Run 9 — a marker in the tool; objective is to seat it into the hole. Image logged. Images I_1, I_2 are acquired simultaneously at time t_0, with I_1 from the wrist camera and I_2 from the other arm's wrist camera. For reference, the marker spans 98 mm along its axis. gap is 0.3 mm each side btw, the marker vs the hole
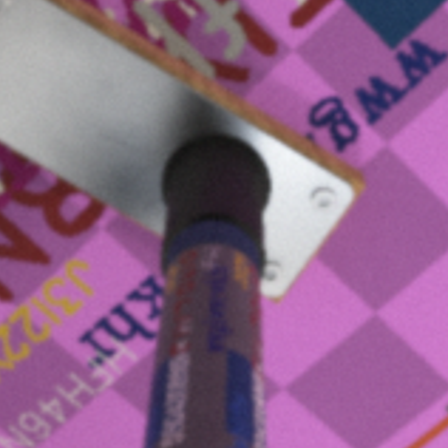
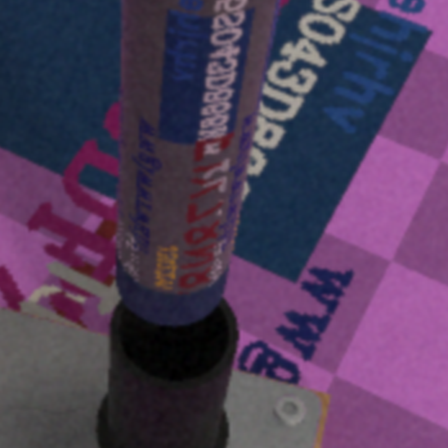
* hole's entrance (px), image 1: [213, 261]
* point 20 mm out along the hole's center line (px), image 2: [183, 258]
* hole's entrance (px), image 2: [174, 330]
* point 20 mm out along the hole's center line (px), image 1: [210, 316]
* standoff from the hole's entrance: 8 mm
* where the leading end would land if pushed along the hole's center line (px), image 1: [214, 241]
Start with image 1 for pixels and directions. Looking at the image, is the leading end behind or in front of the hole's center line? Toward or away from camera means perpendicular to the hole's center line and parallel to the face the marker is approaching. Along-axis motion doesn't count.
in front
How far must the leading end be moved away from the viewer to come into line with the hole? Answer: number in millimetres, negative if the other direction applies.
+4
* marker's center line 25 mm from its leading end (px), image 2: [181, 177]
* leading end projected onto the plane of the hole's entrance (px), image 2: [167, 307]
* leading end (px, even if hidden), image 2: [170, 280]
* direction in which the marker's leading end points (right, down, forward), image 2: [0.01, 0.56, 0.83]
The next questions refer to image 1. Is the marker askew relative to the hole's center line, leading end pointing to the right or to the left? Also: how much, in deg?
0°
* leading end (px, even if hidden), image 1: [213, 260]
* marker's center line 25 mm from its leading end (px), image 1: [210, 333]
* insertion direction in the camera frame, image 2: [0.01, 0.56, 0.83]
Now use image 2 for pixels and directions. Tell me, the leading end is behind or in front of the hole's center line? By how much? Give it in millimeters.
4 mm behind
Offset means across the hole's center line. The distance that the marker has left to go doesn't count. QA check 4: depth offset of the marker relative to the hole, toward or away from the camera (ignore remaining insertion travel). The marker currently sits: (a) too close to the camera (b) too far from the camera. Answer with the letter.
b
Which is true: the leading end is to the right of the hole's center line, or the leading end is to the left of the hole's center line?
left
